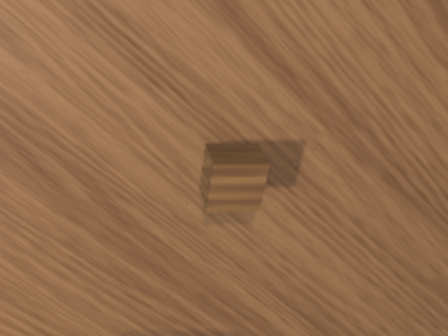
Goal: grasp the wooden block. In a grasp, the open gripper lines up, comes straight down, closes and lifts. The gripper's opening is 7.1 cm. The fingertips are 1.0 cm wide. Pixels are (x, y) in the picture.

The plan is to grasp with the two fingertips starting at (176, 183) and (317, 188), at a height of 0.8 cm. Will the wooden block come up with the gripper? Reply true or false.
true
